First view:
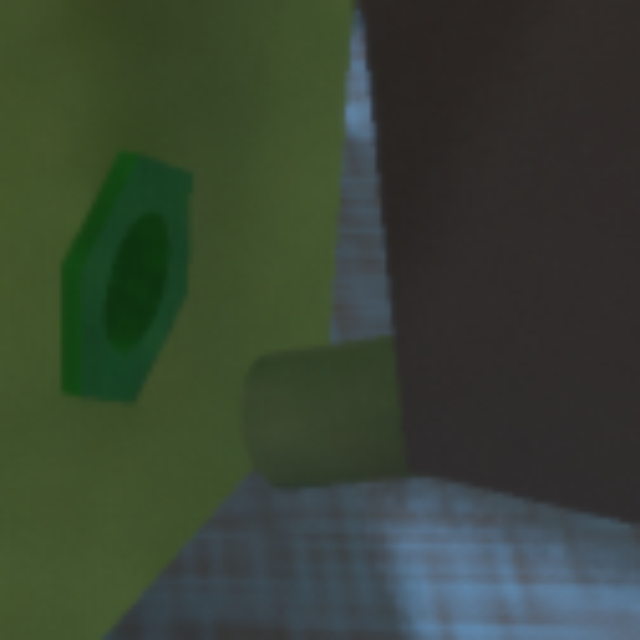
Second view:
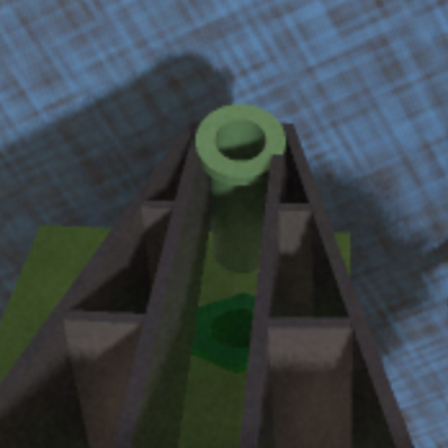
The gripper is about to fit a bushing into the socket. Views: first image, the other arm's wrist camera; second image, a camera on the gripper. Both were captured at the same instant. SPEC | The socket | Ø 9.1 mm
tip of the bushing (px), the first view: (281, 420)
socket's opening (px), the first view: (137, 282)
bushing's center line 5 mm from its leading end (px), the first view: (352, 412)
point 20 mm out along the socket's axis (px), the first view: (454, 353)
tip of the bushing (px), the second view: (241, 248)
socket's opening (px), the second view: (240, 328)
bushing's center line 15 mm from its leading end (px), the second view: (240, 196)
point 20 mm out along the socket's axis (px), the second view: (233, 222)
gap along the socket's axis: 9.9 mm
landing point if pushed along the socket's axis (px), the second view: (244, 298)
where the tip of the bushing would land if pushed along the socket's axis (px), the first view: (134, 384)
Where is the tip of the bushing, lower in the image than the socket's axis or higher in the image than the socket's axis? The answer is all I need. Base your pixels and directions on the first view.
lower
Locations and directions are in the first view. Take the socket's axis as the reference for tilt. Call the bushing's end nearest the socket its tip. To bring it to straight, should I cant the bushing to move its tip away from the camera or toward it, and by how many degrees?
Tip toward the camera, 16°
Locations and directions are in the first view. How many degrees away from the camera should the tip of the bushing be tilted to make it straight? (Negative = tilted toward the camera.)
-16°
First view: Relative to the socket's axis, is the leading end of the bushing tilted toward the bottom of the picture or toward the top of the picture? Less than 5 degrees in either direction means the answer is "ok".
down
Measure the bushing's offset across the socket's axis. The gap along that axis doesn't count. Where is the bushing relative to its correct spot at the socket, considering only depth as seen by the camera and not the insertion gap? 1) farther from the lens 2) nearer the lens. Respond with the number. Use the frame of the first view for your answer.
1
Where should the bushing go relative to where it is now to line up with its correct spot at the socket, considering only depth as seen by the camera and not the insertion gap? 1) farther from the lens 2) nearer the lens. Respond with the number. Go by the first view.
2
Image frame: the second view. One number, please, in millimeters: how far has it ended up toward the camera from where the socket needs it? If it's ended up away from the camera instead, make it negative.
-7.2 mm
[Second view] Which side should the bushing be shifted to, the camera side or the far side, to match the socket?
The camera side, 7.2 mm.
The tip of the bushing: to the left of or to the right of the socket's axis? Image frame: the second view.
right
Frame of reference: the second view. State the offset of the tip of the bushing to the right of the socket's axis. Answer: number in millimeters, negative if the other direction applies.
0.9
